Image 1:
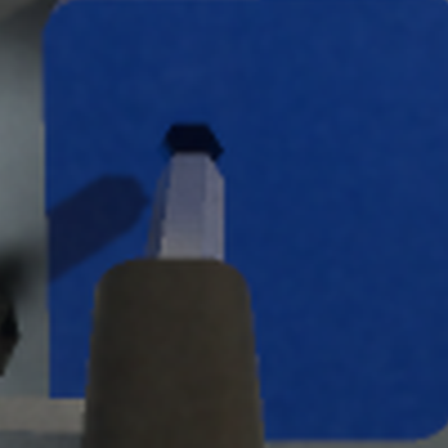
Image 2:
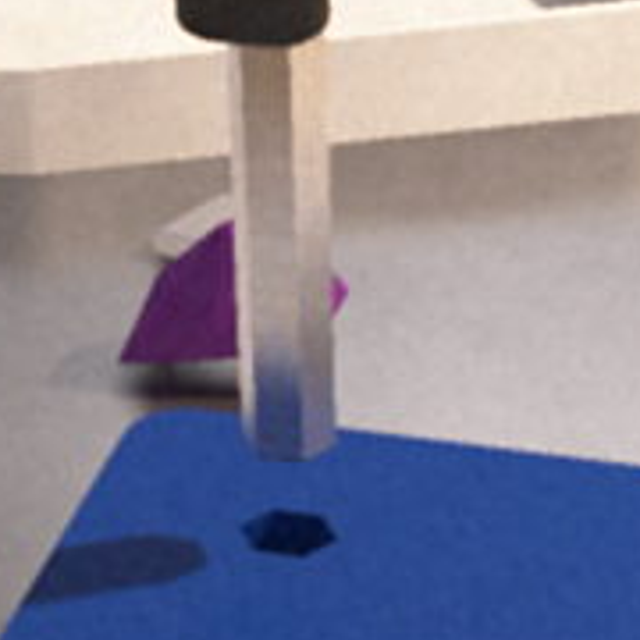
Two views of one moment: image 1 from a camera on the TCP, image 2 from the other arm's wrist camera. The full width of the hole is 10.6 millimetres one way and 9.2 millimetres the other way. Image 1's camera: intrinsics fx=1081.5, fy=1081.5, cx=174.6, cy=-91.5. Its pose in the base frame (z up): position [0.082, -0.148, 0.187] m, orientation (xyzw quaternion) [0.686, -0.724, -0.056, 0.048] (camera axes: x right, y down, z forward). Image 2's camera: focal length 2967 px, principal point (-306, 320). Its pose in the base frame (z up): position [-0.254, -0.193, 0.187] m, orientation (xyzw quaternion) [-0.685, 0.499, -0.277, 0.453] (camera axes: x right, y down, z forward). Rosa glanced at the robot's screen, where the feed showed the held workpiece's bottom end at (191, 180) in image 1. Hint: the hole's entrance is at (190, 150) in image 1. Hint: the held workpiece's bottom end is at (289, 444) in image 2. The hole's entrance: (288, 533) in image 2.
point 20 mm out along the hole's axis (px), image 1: (191, 204)
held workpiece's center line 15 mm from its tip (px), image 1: (186, 224)
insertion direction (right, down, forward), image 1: [0.01, -0.15, 0.99]
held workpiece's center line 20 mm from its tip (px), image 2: (283, 270)
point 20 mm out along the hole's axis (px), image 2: (290, 365)
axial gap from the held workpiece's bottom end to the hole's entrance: 10.8 mm
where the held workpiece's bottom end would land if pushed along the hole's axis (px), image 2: (287, 534)
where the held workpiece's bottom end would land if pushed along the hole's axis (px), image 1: (190, 152)

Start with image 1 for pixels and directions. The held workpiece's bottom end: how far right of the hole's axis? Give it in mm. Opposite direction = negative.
0.1

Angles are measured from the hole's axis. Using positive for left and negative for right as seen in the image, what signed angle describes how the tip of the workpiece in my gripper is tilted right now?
-3°

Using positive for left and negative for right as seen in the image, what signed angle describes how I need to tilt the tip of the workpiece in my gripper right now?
3°
